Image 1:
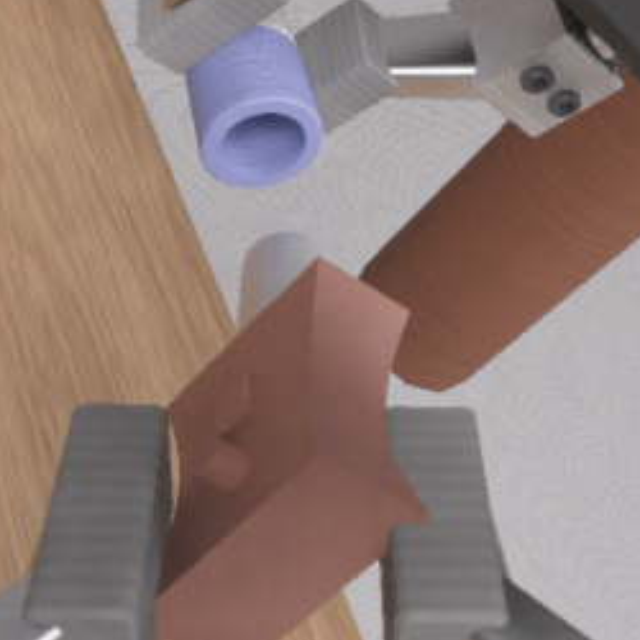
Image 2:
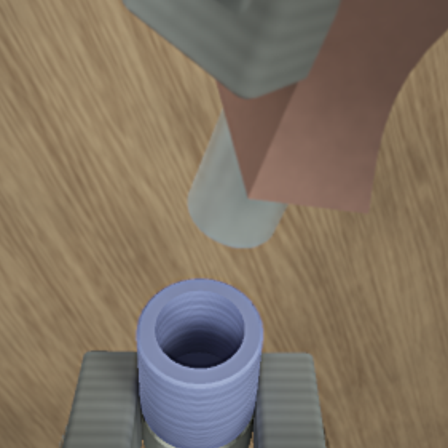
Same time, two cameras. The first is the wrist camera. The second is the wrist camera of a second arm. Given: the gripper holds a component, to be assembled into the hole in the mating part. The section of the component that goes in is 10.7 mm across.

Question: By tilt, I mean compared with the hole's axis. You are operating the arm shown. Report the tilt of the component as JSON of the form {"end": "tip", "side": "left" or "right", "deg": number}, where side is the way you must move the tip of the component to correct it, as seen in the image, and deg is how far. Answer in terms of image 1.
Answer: {"end": "tip", "side": "left", "deg": 10.9}
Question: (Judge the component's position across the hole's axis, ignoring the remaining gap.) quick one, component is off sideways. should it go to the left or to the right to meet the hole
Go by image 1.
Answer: to the right
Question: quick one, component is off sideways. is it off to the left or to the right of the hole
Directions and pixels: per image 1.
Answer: to the left
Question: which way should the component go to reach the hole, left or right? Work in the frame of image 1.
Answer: right
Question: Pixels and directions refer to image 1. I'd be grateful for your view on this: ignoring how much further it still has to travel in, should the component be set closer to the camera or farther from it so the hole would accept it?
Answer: farther
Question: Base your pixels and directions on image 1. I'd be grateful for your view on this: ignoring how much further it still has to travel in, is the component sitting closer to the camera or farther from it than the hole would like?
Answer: closer
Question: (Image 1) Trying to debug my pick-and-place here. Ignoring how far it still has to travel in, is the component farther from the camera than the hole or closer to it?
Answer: Closer
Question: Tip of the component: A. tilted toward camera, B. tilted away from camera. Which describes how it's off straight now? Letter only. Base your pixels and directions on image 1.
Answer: B
